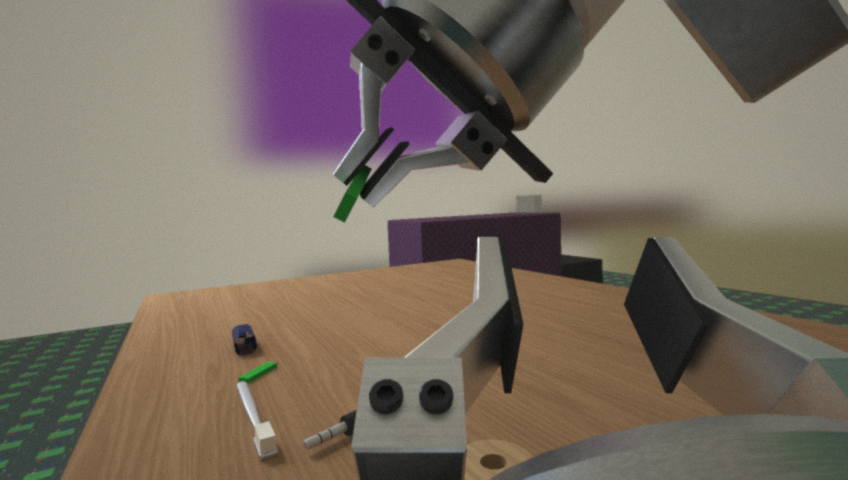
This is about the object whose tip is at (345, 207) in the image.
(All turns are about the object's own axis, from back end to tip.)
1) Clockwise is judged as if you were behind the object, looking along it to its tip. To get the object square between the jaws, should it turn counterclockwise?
Yes
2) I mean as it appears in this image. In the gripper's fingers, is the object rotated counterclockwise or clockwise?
Counterclockwise
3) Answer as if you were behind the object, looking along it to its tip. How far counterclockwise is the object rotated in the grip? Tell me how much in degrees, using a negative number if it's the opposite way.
-13
